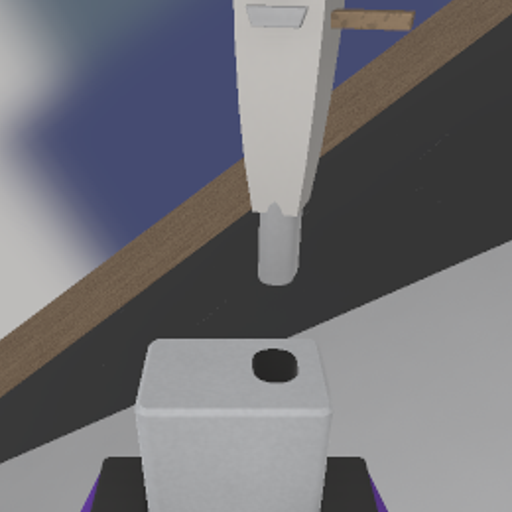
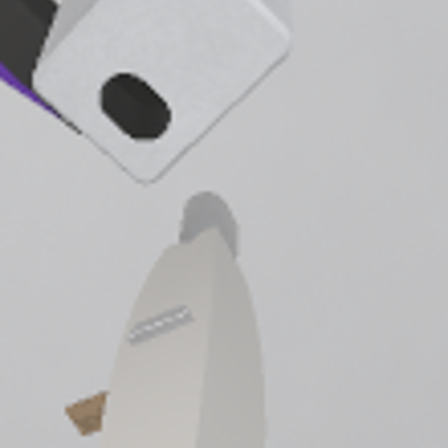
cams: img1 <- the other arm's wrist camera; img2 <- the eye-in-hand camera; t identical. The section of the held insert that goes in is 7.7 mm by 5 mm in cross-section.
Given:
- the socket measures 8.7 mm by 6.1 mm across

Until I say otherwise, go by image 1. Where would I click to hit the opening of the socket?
x=275, y=365
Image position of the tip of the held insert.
x=278, y=274
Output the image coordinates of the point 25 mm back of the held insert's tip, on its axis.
x=288, y=69
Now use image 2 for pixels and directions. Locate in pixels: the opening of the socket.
x=135, y=107
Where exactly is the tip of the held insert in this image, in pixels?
x=211, y=220
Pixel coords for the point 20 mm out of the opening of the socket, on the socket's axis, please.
x=117, y=193
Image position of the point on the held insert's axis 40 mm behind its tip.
x=185, y=439
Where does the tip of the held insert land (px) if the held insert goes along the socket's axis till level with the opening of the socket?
x=214, y=190
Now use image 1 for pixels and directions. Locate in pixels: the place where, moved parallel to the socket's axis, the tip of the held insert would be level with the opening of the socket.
x=275, y=318
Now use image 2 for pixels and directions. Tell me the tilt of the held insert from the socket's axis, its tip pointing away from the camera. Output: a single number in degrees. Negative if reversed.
1
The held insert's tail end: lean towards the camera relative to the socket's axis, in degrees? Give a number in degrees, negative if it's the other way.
1
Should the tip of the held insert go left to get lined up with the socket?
Yes
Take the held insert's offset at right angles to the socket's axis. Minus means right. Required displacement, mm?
10.3 mm
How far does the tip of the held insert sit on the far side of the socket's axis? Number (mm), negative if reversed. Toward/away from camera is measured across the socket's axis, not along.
8.6
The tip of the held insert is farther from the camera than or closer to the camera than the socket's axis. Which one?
Farther
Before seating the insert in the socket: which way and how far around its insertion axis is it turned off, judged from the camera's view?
clockwise 18°
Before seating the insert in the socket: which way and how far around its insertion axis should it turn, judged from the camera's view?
counterclockwise 18°
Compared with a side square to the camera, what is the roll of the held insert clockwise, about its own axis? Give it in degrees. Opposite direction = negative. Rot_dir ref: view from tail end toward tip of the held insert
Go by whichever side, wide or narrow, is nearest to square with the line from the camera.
-33
